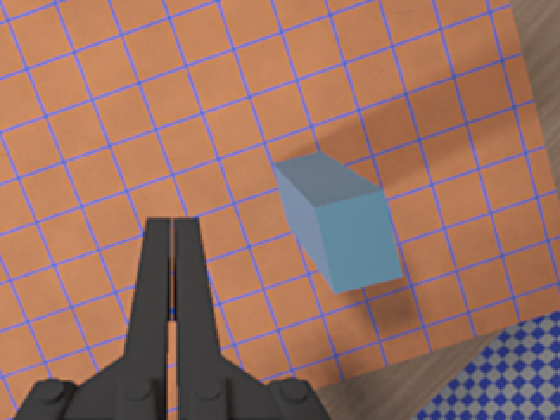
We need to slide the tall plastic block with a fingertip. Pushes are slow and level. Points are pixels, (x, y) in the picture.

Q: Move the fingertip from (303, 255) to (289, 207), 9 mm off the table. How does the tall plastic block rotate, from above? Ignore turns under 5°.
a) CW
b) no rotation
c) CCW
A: a
